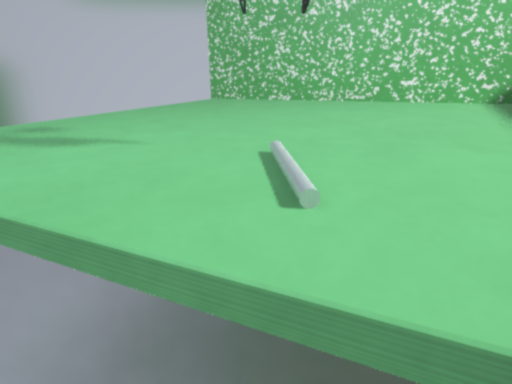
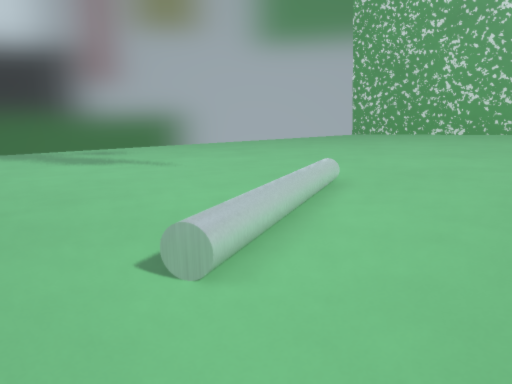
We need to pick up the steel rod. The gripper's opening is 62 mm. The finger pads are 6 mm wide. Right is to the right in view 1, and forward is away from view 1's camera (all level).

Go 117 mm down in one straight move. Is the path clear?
Yes.
